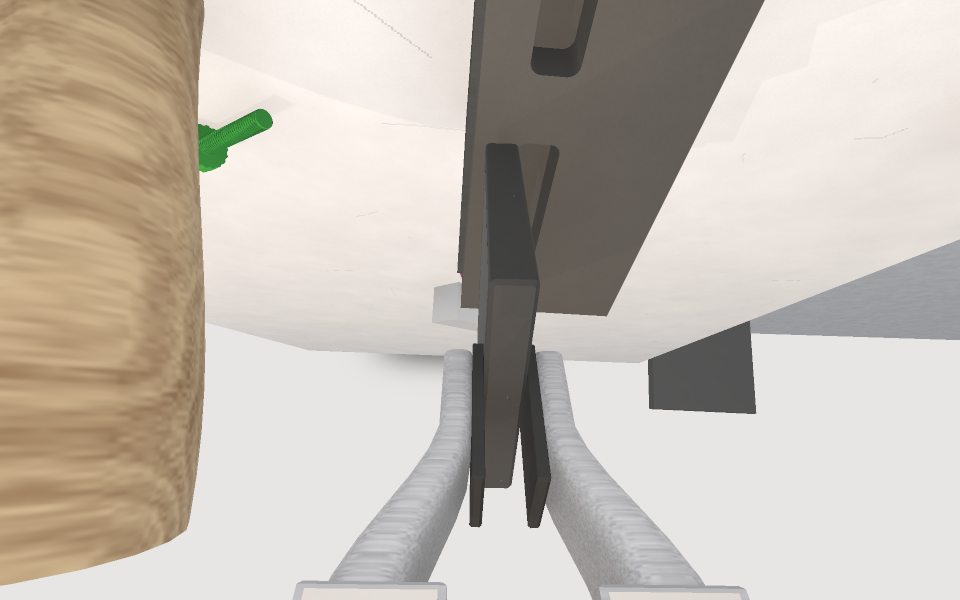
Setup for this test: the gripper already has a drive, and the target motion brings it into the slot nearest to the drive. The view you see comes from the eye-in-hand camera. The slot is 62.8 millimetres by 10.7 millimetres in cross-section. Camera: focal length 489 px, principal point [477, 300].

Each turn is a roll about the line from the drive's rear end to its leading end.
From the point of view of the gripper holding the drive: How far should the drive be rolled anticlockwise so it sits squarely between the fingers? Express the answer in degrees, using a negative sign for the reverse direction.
0

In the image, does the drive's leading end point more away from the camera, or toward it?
away
